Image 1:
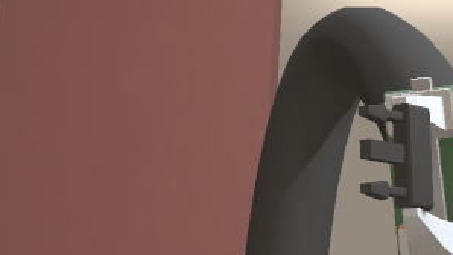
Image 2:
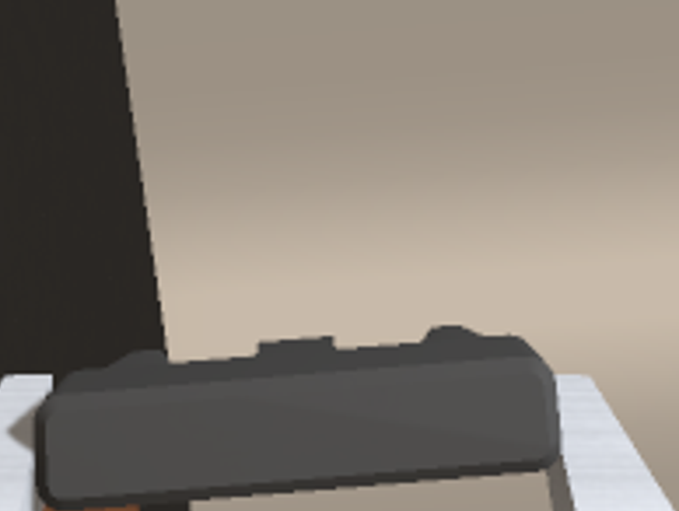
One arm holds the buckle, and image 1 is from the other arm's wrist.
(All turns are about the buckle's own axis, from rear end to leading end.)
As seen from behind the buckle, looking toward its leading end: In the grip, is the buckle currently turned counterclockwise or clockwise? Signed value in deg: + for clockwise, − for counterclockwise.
-5
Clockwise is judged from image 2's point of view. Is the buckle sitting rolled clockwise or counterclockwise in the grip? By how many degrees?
5° counterclockwise
